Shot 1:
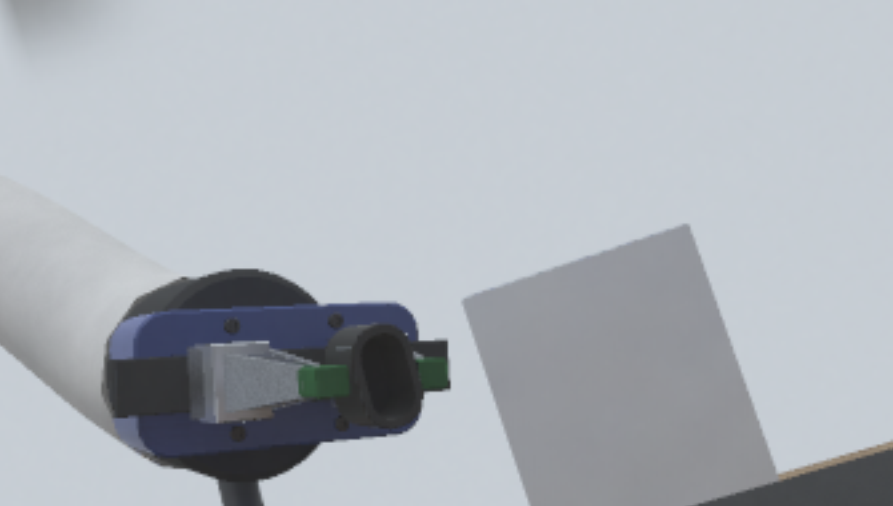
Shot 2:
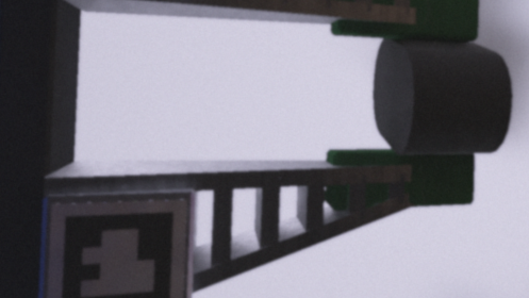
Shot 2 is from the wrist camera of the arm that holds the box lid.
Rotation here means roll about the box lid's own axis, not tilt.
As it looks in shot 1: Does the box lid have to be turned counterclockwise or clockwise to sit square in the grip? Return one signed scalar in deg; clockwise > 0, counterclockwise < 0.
13
